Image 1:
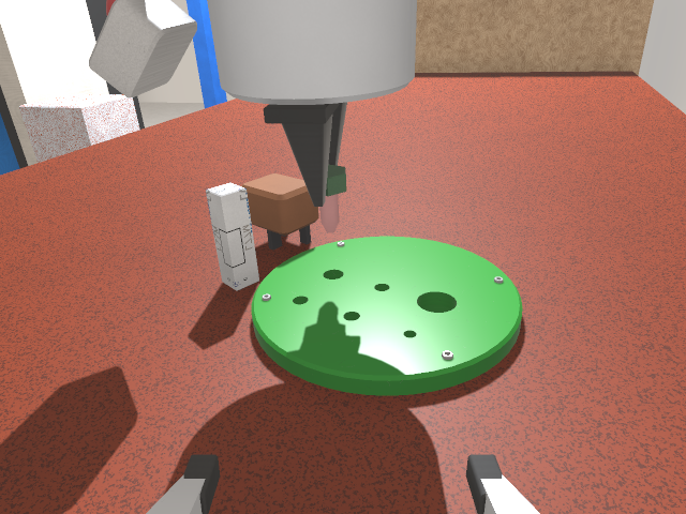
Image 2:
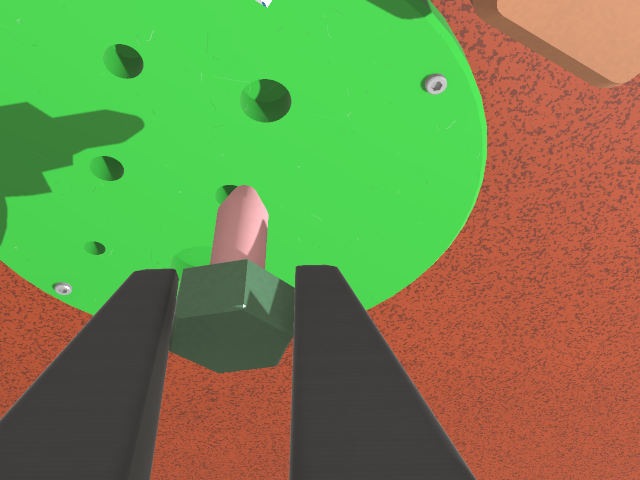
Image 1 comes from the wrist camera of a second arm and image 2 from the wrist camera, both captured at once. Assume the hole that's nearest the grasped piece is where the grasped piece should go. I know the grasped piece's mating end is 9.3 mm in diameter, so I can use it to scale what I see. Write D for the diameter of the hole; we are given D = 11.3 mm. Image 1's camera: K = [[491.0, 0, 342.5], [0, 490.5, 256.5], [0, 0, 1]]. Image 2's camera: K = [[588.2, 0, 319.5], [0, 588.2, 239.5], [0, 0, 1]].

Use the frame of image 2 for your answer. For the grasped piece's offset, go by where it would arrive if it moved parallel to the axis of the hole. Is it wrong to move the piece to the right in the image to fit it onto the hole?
No
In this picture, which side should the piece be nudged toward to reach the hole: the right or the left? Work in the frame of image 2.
It should be nudged toward the right.
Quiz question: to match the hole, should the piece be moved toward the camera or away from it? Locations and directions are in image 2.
Toward it
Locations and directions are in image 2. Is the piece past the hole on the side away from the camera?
Yes
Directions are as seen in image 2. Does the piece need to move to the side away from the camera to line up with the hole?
No
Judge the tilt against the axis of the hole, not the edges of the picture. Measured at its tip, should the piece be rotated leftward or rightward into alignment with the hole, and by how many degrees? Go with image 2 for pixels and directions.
Leftward, 3°
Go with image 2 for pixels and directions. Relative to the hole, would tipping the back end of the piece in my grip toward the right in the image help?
Yes
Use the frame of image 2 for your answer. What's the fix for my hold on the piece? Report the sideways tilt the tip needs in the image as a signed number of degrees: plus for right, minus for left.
-3°
